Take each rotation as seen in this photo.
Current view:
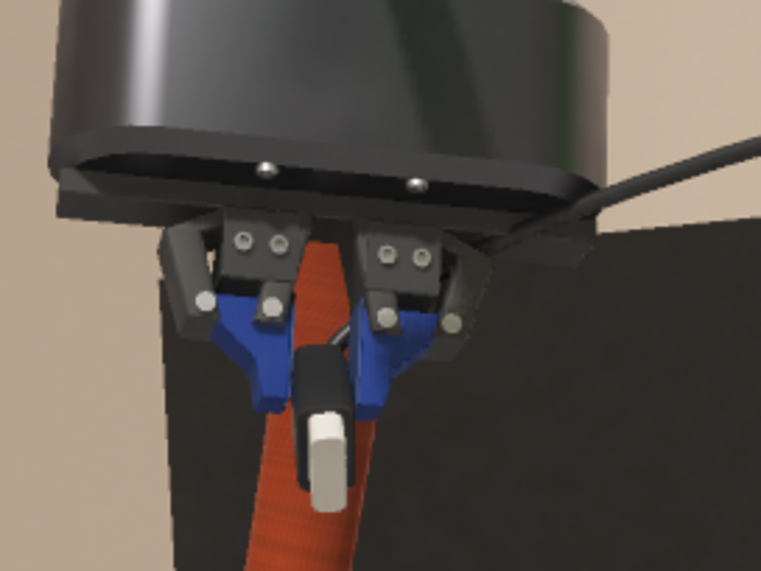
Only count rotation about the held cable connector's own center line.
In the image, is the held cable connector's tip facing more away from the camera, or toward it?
Toward
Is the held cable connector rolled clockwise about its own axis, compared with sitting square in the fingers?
No
